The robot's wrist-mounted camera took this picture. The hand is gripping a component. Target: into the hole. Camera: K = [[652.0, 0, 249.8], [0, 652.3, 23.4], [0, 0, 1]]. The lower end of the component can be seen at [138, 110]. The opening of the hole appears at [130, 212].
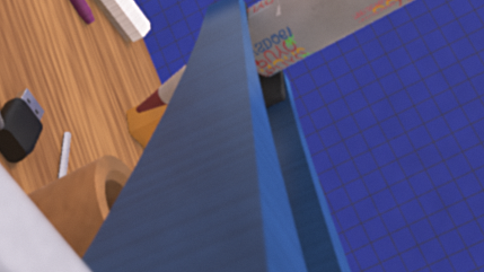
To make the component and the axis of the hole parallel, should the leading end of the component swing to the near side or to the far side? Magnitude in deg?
near side, 18 deg

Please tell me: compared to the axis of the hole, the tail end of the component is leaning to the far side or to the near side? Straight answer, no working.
near side

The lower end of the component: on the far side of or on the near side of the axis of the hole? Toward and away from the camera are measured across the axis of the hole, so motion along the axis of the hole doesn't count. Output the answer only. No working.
far side

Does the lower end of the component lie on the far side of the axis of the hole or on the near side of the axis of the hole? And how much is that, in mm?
far side, 21.0 mm

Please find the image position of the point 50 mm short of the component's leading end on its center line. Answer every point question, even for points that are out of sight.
[282, 29]

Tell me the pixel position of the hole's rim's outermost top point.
[113, 177]

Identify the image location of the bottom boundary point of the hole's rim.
[147, 249]

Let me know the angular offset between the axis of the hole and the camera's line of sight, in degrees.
68 deg

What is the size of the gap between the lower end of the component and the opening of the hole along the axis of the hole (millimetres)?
6.0 mm

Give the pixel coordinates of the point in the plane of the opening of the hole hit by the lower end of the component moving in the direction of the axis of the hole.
[119, 119]

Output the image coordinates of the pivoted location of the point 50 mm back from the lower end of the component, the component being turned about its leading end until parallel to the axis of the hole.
[296, 29]

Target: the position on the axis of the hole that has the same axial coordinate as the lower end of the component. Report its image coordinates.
[151, 202]
